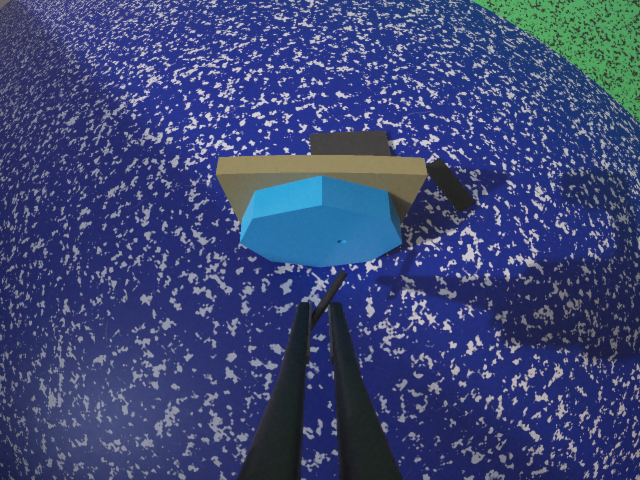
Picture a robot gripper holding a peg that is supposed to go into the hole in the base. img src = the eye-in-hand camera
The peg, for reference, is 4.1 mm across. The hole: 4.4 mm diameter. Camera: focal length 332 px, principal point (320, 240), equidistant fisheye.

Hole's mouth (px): (341, 241)
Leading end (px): (343, 272)
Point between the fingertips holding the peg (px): (320, 305)
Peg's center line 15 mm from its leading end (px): (327, 299)
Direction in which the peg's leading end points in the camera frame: [0.53, -0.76, 0.38]
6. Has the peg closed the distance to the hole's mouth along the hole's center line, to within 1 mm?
No
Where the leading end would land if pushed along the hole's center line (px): (343, 244)
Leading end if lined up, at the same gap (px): (342, 270)
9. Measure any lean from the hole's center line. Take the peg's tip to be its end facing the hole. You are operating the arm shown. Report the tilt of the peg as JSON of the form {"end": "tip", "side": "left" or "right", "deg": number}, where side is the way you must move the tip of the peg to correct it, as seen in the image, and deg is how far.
{"end": "tip", "side": "left", "deg": 31}
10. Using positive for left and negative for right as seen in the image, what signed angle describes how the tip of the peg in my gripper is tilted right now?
-31°
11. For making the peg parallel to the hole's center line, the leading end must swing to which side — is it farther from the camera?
No
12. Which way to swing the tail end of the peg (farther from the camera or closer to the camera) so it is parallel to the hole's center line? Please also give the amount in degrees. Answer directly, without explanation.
7° farther
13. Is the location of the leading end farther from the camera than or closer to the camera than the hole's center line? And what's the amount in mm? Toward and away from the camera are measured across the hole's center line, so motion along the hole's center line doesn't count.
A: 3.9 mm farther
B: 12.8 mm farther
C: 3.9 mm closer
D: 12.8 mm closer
A
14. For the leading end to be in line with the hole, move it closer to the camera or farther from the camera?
Closer
